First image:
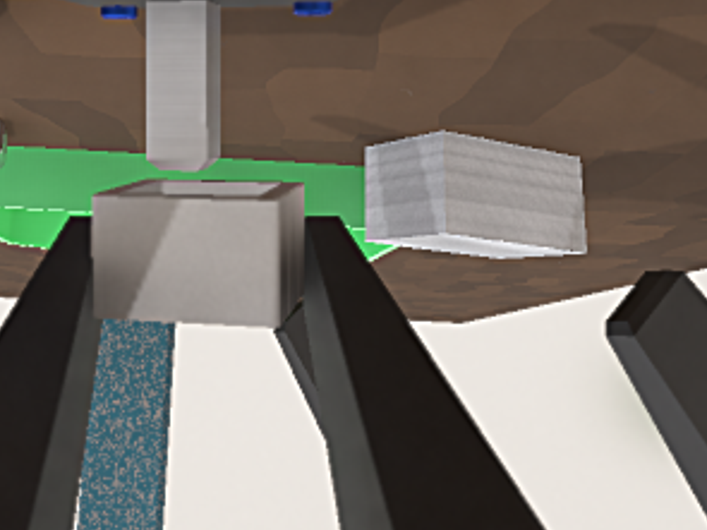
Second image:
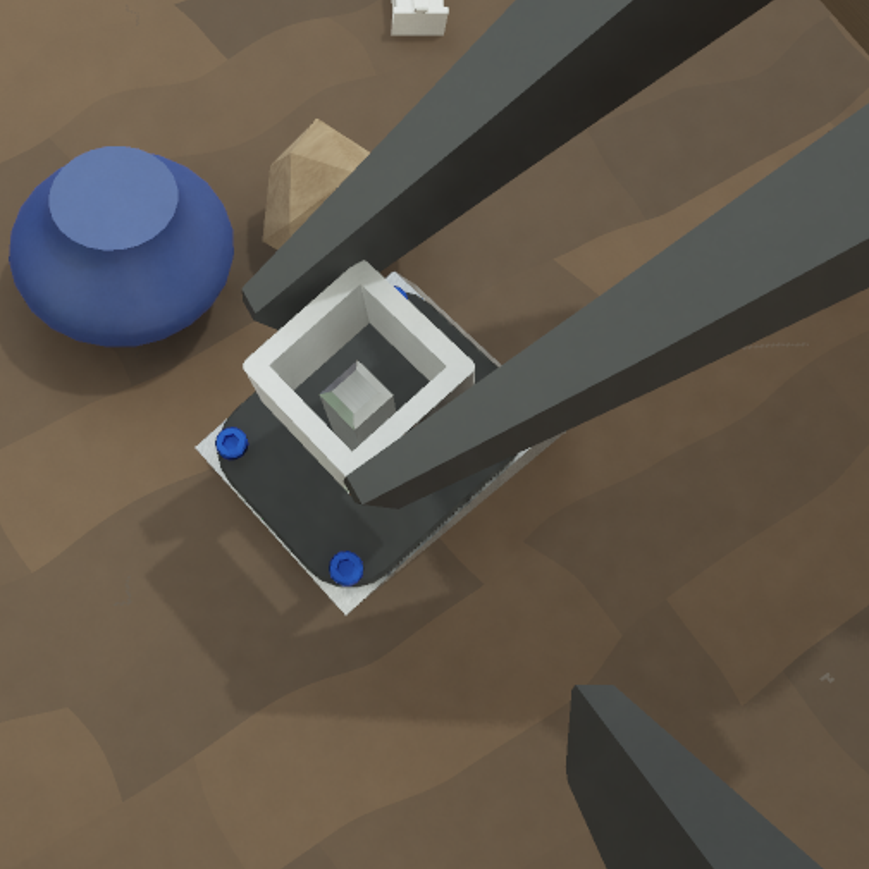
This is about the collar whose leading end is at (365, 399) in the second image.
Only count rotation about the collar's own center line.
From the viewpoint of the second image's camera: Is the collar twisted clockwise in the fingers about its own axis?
no
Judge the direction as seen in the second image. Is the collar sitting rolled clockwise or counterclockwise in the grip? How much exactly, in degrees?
14° counterclockwise
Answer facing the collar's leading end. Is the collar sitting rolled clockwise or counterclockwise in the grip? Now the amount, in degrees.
14° clockwise
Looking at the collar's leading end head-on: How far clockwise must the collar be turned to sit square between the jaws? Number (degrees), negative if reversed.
-14
